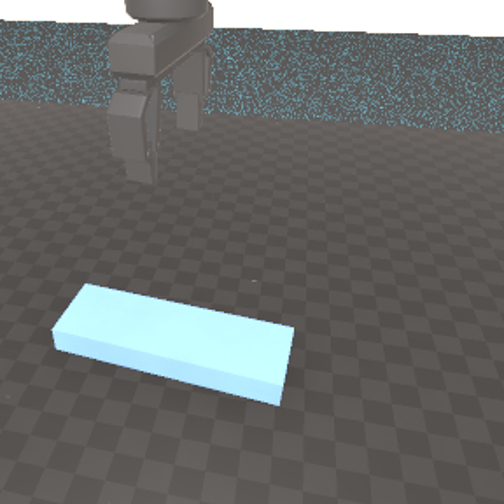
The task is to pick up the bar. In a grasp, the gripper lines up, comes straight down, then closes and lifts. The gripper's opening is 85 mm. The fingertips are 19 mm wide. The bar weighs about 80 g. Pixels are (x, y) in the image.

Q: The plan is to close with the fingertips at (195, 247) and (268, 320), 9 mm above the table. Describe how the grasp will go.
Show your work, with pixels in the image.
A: Way in: a finger hits the bar at (266, 326).
Answer: A finger hits the bar on the way in.
